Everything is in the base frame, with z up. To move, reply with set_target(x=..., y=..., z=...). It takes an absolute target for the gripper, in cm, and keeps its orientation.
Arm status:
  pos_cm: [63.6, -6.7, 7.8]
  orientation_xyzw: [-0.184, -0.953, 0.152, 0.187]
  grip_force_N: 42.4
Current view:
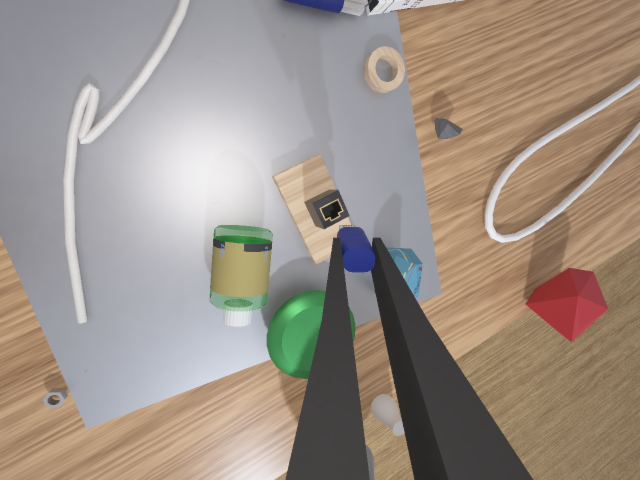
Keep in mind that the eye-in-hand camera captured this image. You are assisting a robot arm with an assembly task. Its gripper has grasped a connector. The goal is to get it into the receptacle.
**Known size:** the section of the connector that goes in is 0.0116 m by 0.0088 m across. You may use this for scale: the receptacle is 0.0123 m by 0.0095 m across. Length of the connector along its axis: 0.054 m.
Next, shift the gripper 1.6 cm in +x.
set_target(x=65.2, y=-6.7, z=7.8)
